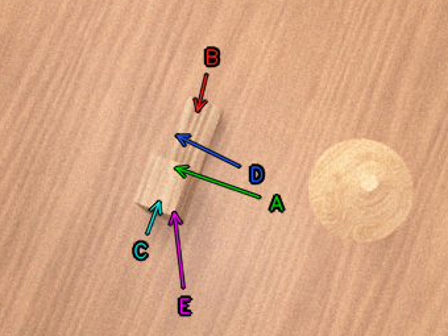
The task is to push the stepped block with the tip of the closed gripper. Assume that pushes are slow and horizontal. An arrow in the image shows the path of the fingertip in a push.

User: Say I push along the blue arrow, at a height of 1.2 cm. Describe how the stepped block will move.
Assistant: It slides, and turns counterclockwise by about 35° (seen from above).

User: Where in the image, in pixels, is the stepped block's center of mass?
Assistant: [175, 175]

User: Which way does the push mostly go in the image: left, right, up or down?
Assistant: left

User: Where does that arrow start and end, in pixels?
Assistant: From [239, 166] to [177, 135]
